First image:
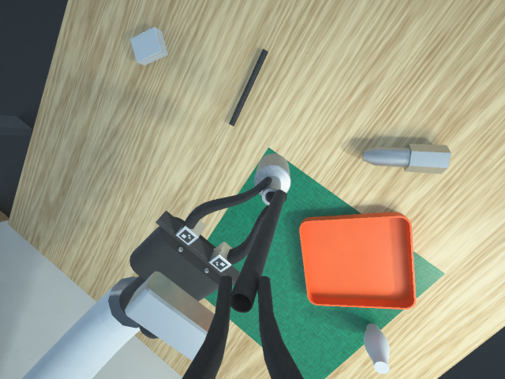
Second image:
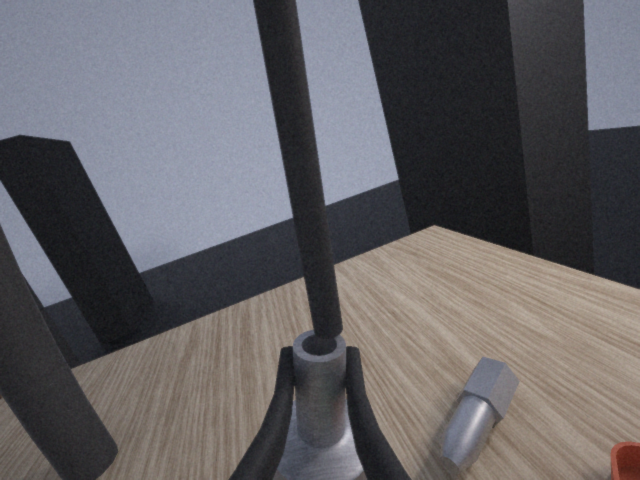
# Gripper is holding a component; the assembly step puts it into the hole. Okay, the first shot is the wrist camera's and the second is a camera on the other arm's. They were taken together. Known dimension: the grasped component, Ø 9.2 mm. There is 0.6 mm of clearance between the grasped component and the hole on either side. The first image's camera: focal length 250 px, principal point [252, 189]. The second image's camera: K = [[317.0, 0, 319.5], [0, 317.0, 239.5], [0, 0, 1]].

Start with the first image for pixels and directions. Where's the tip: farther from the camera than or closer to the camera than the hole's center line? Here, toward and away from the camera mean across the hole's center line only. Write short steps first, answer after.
The first image: tip at [279, 195], hole at [271, 197]
The second image: tip at [328, 329], hole at [319, 344]
Let g be the gap along the axis, d the offset away from the first image's camera, and s the offset to the right in the first image
s ≈ 6.6 mm
In the first image it looks -2.2 mm out along the axis: 0.4 g + 0.91 d - 0.04 s = -2.2
In the second image it looks 4.4 mm out along the axis: 0.81 g - 0.42 d + 0.41 s = 4.4
Solving: g = 0.8 mm, d = -2.5 mm
So: closer
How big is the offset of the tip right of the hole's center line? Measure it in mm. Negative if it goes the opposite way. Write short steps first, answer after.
Tip at [279, 195], hole at [271, 197]
Gap along the axis ≈ 0.8 mm
Pushed straight in, it lands at [279, 194]
Its miss has a component of 8.2 px right
Scale that way ≈ 1.23 px/mm
Offset = 8.2 / 1.23 = 6.7 mm
So: 6.7
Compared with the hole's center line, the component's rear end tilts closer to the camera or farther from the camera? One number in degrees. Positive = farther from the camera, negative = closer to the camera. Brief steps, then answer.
If it were straight, the component would be seen about 23° from end-on
It's seen about 21° from end-on
Its rear end leans 23 - 21 = 2° closer to the camera, so its tip points farther from the camera
So: -2
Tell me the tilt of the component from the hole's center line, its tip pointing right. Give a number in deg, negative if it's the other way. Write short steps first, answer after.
Tip at [279, 195]
50 mm back along its center line: [269, 222]
If it were straight, that would be at [280, 226]
The difference has a component of 10.3 px left
At about 1.61 px/mm, that's 10.3 / 1.61 = 6.4 mm
Its rear end leans asin(6.4 / 50) = 7° that way, so its tip points right
So: 7
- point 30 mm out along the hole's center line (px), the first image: [270, 214]
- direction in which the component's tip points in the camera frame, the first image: [0.22, -0.32, 0.92]
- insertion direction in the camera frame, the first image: [0.09, -0.37, 0.92]
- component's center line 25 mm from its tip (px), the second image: [316, 256]
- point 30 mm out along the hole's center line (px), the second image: [317, 247]
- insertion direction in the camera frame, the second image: [0.02, 0.95, 0.30]
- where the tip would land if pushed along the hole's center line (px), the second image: [328, 331]
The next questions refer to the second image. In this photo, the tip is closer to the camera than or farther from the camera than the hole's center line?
farther
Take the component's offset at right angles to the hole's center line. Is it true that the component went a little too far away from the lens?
Yes
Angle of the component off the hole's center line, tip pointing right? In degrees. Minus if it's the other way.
7
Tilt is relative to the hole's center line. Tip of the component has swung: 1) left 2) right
2
